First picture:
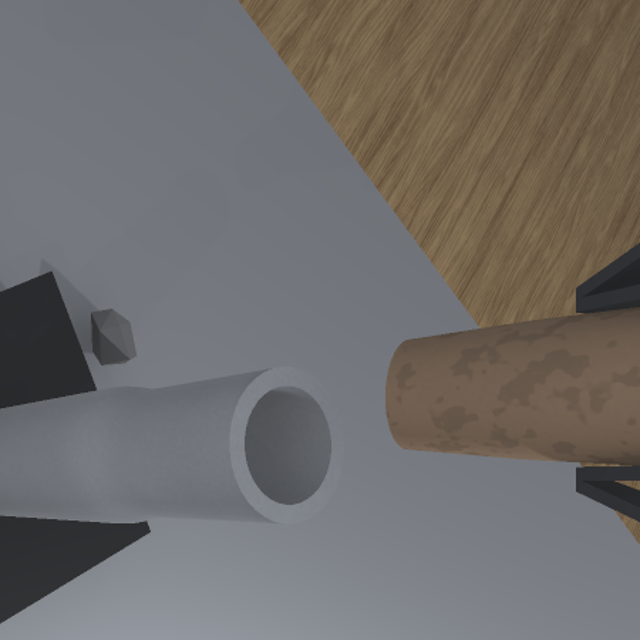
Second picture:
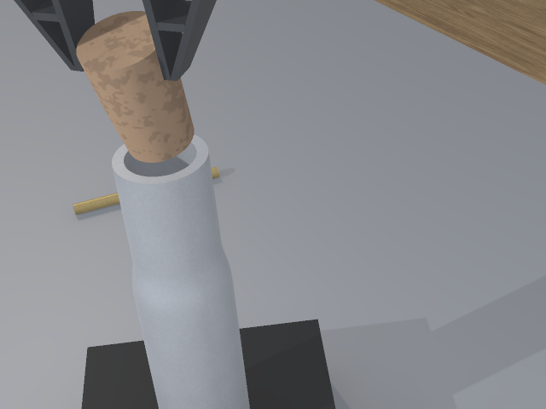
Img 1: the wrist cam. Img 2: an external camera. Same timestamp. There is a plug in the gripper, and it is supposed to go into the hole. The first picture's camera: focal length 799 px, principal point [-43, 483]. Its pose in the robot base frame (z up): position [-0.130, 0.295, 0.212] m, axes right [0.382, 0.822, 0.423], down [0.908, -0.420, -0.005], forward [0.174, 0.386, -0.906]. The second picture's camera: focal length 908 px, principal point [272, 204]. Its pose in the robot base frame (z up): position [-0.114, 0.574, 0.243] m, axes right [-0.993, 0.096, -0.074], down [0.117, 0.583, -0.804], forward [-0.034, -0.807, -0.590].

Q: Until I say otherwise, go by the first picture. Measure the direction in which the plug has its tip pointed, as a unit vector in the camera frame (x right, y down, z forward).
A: [-0.62, -0.05, 0.78]

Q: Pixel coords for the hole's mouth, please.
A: [289, 445]

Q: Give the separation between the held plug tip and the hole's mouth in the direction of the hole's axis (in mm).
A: 12.4 mm

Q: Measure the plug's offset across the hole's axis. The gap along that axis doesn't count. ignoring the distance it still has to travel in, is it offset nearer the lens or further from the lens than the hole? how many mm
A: further from the lens, 10.6 mm

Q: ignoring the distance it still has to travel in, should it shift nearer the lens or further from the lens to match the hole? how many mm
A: nearer the lens, 10.6 mm

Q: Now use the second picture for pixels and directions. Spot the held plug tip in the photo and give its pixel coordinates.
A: [160, 137]

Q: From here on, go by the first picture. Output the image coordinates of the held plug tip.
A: [409, 394]

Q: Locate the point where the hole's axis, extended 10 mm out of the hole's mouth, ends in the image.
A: [346, 441]

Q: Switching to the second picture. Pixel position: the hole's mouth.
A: [160, 155]

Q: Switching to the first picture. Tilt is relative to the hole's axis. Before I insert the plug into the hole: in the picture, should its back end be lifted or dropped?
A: Lifted

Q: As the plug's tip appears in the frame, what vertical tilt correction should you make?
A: Tip tilted down

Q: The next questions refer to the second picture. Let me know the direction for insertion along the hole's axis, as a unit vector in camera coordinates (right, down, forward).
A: [0.07, 0.80, 0.59]

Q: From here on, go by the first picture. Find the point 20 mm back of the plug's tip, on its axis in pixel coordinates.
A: [583, 388]

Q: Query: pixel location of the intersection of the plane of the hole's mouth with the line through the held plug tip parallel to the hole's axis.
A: [335, 403]

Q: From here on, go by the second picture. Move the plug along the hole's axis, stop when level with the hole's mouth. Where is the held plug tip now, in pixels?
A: [168, 182]

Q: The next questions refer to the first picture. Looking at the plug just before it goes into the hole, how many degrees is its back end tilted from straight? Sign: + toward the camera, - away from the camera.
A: -13°

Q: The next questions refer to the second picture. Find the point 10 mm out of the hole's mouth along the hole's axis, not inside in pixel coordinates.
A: [154, 120]

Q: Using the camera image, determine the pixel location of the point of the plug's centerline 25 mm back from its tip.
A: [125, 51]
